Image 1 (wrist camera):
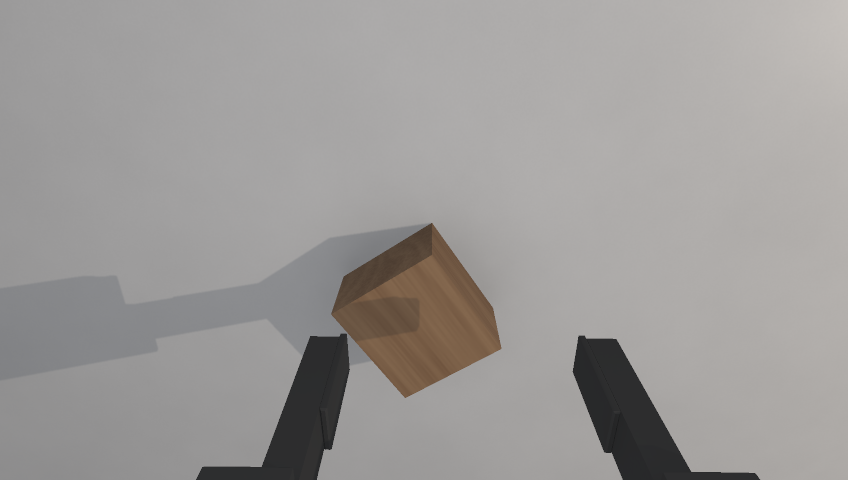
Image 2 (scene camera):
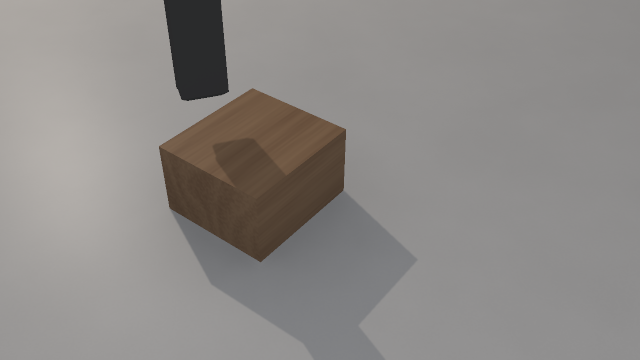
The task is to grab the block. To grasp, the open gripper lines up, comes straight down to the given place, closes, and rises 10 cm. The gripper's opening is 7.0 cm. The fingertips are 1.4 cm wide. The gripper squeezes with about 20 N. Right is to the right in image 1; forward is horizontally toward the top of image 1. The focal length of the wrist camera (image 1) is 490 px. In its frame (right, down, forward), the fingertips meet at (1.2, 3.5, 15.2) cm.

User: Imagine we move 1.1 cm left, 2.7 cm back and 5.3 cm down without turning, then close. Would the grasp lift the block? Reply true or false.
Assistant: true

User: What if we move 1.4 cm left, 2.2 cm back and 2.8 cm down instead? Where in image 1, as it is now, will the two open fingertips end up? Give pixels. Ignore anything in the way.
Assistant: (327, 350) and (511, 351)

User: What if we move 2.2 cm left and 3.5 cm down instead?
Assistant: (303, 291) and (489, 293)
